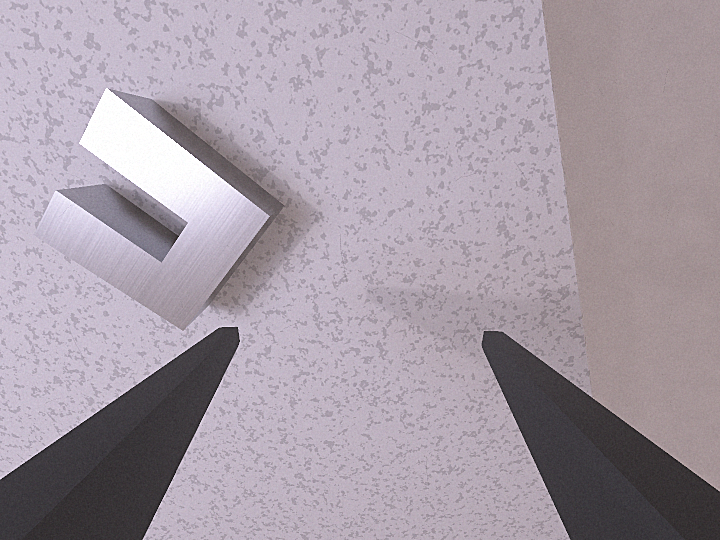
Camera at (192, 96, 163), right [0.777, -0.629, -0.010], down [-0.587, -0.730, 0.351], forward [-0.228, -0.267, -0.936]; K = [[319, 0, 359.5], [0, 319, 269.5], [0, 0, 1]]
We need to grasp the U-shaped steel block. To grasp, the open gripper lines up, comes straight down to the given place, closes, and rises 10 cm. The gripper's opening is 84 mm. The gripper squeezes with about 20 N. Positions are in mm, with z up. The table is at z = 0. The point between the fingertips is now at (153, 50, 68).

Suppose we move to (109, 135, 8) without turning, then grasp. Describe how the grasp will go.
A finger hits the U-shaped steel block on the way in.
